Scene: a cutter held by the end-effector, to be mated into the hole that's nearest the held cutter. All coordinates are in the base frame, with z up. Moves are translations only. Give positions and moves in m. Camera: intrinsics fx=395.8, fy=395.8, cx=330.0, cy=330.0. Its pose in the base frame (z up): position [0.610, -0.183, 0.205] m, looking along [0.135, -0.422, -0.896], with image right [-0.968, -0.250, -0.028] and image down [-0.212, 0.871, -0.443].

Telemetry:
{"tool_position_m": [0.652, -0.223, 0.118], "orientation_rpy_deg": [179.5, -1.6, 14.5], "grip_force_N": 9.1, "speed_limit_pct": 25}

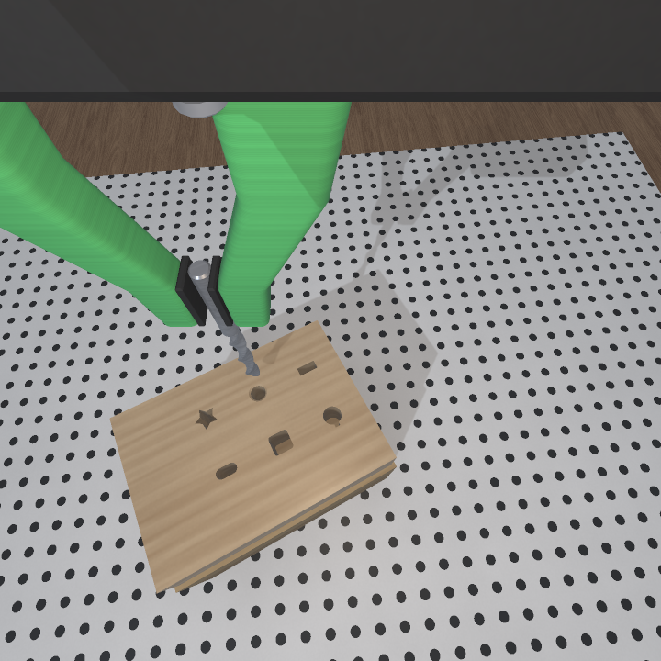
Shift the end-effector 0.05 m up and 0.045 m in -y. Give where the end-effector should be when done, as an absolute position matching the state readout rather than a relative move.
[0.652, -0.268, 0.168]

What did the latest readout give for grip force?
9.1 N

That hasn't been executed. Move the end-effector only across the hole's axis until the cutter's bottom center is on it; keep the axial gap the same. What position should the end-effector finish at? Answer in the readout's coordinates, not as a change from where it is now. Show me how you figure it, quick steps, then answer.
Now at [0.652, -0.223, 0.118]
Move by [-0.002, 0.005, 0.000]
x: 0.652 - 0.002 = 0.650
y: -0.223 + 0.005 = -0.218
z: 0.118 + 0.000 = 0.118
Answer: [0.650, -0.218, 0.118]
